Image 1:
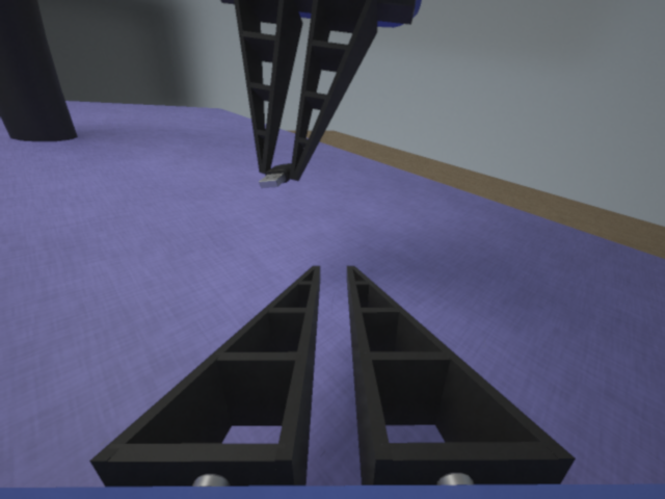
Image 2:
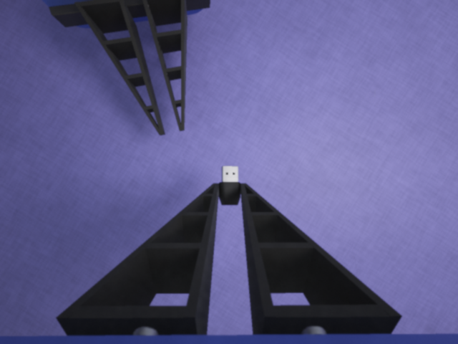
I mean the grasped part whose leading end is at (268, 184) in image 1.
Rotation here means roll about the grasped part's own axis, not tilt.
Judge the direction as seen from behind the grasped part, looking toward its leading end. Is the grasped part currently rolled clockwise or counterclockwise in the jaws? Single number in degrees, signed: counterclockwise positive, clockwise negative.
-16
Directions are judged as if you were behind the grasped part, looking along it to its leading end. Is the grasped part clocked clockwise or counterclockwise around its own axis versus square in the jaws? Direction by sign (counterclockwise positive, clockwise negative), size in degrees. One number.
-16
